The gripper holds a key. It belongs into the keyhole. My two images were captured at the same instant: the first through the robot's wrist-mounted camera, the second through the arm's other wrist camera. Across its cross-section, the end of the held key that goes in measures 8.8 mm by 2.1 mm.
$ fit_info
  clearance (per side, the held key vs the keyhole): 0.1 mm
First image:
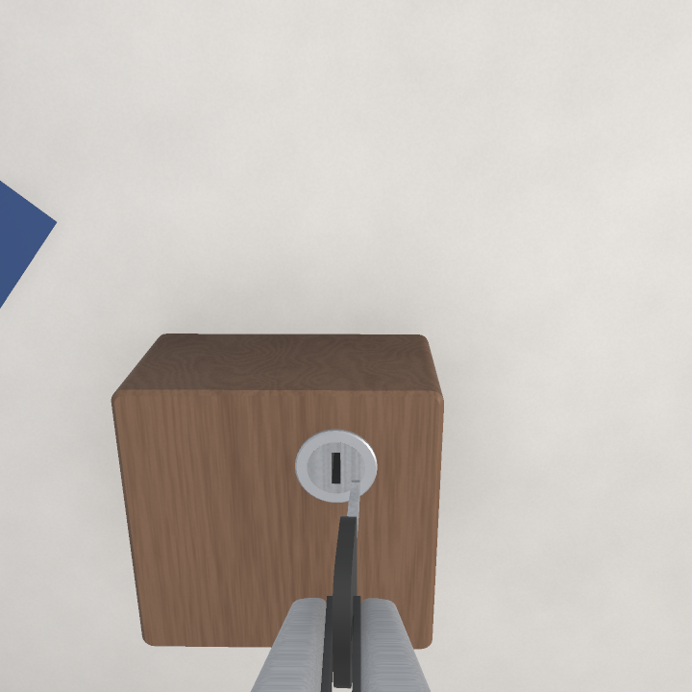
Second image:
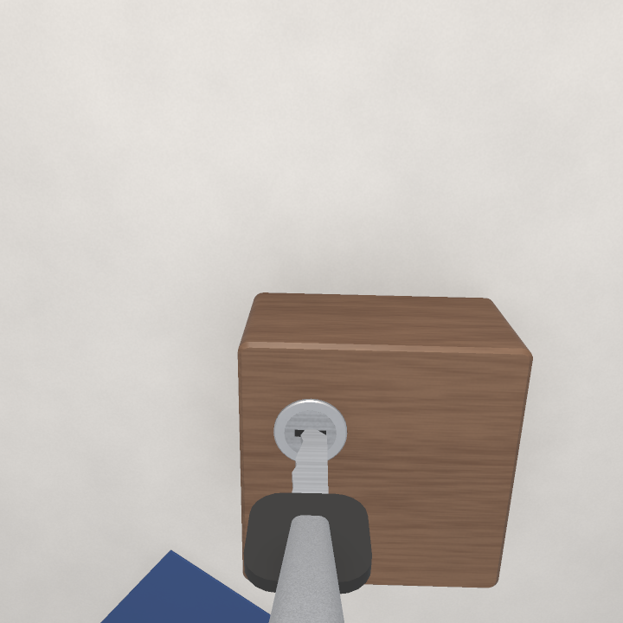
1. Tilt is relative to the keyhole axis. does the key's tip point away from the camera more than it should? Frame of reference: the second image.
no
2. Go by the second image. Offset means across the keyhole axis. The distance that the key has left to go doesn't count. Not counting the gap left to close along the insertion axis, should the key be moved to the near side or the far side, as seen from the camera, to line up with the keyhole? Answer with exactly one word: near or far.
far
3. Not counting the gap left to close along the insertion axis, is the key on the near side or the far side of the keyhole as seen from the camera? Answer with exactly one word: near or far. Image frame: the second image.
near
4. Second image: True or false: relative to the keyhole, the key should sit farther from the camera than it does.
True
